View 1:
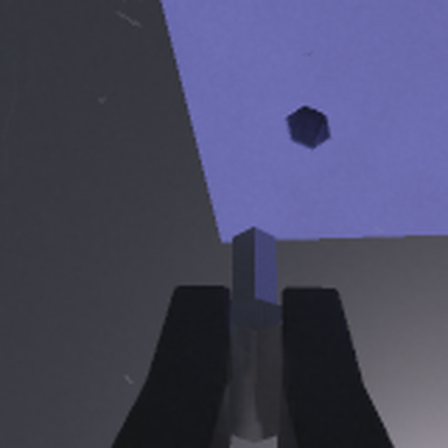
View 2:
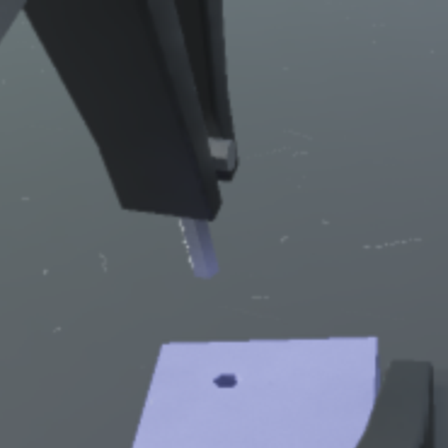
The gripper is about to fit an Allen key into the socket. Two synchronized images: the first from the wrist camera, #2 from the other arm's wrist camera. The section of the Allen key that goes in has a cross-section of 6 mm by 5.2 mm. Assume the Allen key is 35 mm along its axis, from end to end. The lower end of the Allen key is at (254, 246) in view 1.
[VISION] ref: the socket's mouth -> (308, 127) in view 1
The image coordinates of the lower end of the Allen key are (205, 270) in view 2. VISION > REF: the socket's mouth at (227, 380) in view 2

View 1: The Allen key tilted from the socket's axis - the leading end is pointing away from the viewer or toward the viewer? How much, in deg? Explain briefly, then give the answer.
Leading end at (254, 246)
30 mm back along its center line: (254, 392)
If it were straight, that would be at (184, 401)
The difference has a component of 31.5 px toward the viewer
At about 6.83 px/mm, that's 31.5 / 6.83 = 4.6 mm
Its back end leans asin(4.6 / 30) = 9° that way, so its leading end points away from the viewer
=> 9° away
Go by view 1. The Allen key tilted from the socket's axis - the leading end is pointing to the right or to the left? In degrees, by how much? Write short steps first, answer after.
Leading end at (254, 246)
30 mm back along its center line: (254, 392)
If it were straight, that would be at (184, 401)
The difference has a component of 60.1 px to the right
At about 9.27 px/mm, that's 60.1 / 9.27 = 6.5 mm
Its back end leans asin(6.5 / 30) = 13° that way, so its leading end points to the left
=> 13° left
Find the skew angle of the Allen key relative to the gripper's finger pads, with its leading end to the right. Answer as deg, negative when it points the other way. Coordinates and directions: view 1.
-1
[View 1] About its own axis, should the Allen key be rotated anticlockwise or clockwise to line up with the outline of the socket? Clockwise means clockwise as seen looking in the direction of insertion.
anticlockwise
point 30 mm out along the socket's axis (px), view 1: (250, 254)
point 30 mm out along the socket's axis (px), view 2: (204, 263)
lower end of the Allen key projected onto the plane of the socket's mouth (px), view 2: (227, 380)
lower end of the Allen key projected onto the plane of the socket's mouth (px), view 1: (308, 127)
